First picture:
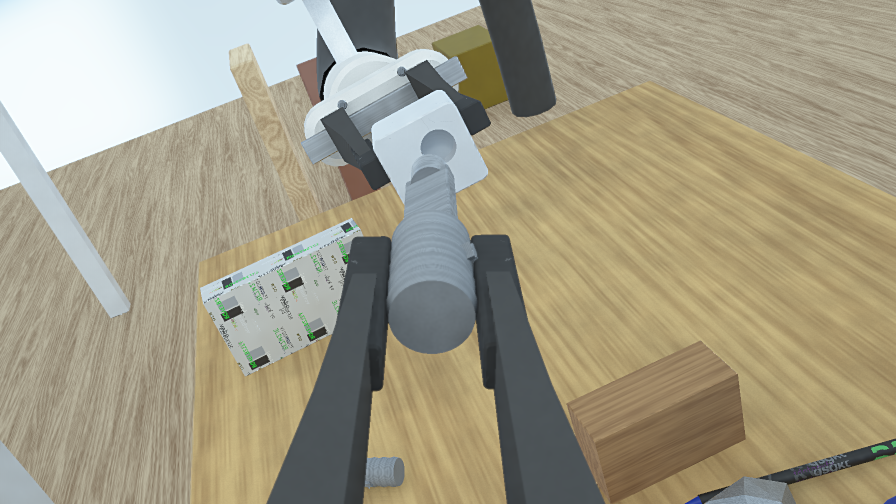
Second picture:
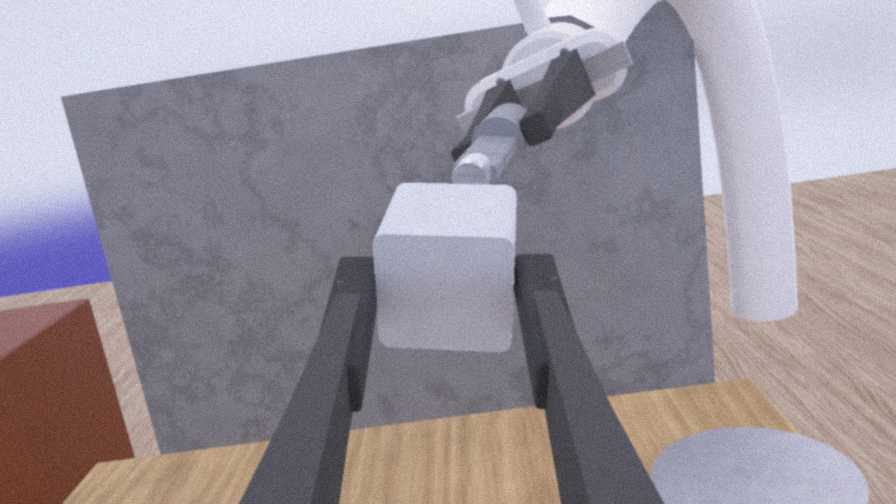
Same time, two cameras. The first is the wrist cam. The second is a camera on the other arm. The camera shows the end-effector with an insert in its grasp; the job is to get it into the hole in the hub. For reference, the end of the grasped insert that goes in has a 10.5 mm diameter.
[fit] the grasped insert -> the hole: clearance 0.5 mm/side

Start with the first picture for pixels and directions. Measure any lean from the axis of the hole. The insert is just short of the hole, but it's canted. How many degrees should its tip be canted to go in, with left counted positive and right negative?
+5°
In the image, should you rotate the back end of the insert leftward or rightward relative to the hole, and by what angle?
Rightward, 5°
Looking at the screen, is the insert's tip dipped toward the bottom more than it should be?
No
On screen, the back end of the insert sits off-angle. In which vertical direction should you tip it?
Up
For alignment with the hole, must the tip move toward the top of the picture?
Yes
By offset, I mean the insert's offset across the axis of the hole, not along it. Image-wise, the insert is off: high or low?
Low
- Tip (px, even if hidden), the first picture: [429, 170]
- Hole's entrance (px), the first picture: [438, 147]
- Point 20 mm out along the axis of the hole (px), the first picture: [445, 160]
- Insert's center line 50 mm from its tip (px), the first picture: [430, 251]
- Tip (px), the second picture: [469, 179]
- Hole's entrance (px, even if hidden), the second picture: [440, 225]
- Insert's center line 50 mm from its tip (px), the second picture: [499, 141]
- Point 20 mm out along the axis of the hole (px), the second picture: [448, 196]
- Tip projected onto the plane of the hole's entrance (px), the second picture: [460, 220]
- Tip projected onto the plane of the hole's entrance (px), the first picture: [422, 150]
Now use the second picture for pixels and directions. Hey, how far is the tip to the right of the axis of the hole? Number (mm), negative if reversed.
4.7
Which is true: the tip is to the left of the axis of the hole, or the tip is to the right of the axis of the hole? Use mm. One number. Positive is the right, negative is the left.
4.7
